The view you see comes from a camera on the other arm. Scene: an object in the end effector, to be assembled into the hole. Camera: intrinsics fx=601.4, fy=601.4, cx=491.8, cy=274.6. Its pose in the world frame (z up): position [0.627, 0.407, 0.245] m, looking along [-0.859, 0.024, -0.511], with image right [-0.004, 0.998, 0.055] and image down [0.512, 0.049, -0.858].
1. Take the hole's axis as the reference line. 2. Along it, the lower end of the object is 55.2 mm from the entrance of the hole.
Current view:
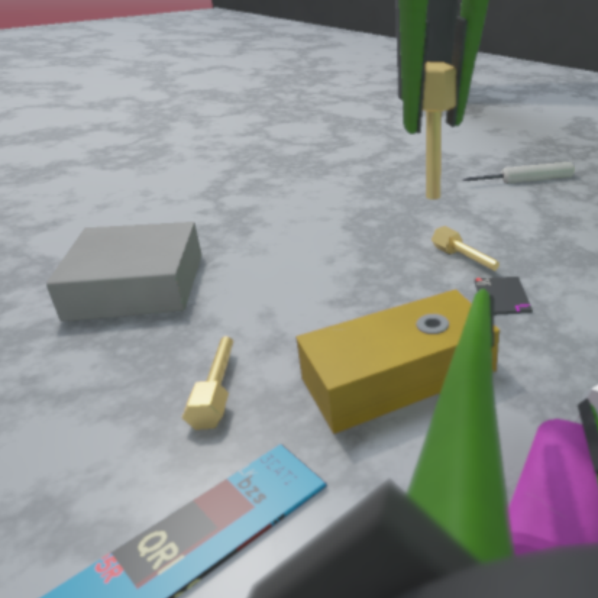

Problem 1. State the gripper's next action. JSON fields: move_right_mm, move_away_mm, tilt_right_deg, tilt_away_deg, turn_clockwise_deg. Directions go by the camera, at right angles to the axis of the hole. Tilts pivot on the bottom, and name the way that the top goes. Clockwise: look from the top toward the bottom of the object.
{"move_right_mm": 0.0, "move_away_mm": 0.0, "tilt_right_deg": 0, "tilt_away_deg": 0, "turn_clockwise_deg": 0}
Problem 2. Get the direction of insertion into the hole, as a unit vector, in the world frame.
[0.00, 0.00, -1.00]
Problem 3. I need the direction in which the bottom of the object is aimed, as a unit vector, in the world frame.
[0.00, 0.00, -1.00]
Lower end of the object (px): [433, 196]
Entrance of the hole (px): [432, 322]
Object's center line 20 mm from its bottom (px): [433, 142]
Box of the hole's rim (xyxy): [424, 317, 441, 327]
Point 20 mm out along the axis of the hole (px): [433, 280]
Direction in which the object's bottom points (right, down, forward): [-0.05, 0.86, 0.51]
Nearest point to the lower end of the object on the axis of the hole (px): [433, 196]
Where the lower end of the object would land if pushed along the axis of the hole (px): [432, 322]
